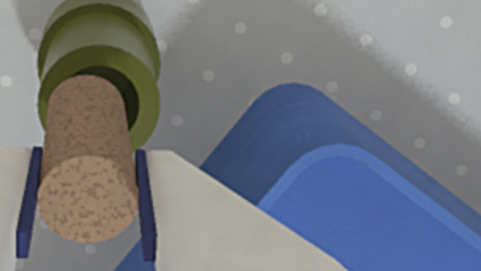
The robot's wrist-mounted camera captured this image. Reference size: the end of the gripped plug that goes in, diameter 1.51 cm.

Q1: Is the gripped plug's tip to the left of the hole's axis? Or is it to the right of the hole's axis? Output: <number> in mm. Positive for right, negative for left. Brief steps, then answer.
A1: Tip at x=85, y=110, hole at x=98, y=105
Gap along the axis ≈ 6.5 mm
Pushed straight in, it lands at x=86, y=100
Its miss has a component of 12.6 px left
Scale that way ≈ 5.22 px/mm
Offset = 12.6 / 5.22 = 2.4 mm
Answer: -2.4
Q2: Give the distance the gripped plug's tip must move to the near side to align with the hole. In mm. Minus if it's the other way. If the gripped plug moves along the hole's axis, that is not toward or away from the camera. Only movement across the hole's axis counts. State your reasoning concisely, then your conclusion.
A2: Tip at x=85, y=110, hole at x=98, y=105
Gap along the axis ≈ 6.5 mm
Pushed straight in, it lands at x=86, y=100
Its miss has a component of 4.4 px to the near side
Scale that way ≈ 5.04 px/mm
Offset = 4.4 / 5.04 = 0.9 mm
Answer: -0.9
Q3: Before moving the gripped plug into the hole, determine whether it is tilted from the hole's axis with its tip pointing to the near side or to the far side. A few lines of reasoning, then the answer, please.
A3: If it were straight, the gripped plug would be seen about 16° from end-on
It's seen about 26° from end-on
Its tail end leans 26 - 16 = 10° to the far side, so its tip points to the near side
Answer: Near side
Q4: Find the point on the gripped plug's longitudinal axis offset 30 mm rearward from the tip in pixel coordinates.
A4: x=88, y=193
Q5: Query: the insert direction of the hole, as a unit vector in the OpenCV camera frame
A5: [-0.01, -0.35, 0.93]
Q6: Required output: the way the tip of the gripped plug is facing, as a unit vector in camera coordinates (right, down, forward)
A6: [-0.03, -0.51, 0.86]
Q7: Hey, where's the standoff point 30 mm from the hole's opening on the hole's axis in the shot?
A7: x=98, y=155
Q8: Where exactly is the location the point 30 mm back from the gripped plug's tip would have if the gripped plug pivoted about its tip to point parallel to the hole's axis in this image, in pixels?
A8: x=83, y=163
